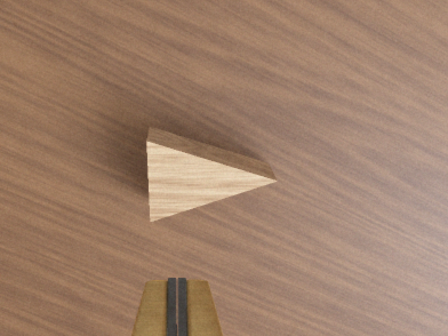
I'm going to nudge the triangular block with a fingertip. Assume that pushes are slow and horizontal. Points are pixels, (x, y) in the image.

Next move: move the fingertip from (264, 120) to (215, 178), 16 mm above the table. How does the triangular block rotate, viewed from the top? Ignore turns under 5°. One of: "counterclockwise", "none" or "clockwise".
clockwise
